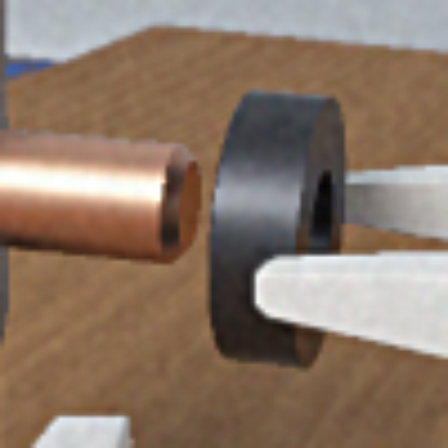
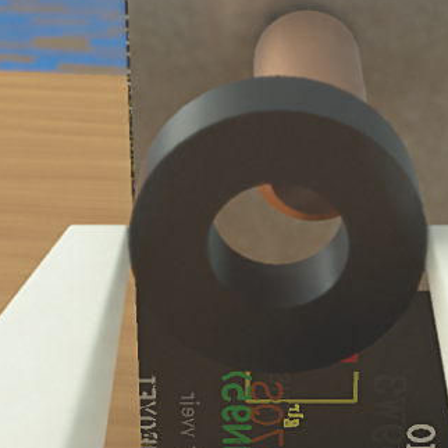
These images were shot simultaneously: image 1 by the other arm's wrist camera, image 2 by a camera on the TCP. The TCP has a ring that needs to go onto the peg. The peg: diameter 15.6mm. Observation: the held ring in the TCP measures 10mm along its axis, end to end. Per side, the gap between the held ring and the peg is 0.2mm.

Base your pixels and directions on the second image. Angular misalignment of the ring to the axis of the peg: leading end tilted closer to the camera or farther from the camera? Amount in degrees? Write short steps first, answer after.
Leading end at (277, 205)
10 mm back along its center line: (278, 245)
If it were straight, that would be at (278, 245)
The difference has a component of 0.0 px farther from the camera
At about 7.71 px/mm, that's 0.0 / 7.71 = 0.0 mm
Its rear end leans asin(0.0 / 10) = 0° that way
Final answer: 0°
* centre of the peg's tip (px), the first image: (190, 205)
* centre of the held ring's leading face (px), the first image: (240, 225)
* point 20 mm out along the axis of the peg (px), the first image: (342, 220)
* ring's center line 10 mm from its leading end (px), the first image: (318, 232)
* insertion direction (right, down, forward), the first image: [-0.98, -0.10, 0.17]
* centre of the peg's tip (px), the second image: (315, 173)
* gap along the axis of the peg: 7.8 mm
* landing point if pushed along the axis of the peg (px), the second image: (276, 177)
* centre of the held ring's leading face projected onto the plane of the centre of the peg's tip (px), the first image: (180, 219)

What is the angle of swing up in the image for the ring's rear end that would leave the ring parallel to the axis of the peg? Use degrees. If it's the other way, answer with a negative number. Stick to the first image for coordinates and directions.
0

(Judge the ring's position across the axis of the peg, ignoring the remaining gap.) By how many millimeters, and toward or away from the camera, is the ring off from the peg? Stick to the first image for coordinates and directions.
4.4 mm toward the camera.

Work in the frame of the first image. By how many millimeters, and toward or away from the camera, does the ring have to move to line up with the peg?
4.4 mm away from the camera.
